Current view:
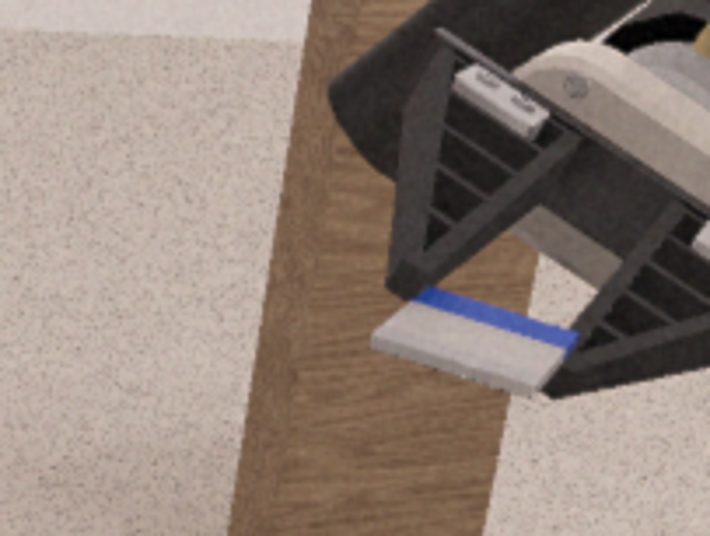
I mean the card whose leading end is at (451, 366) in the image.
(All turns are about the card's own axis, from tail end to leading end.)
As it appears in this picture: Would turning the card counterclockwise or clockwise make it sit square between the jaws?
Clockwise
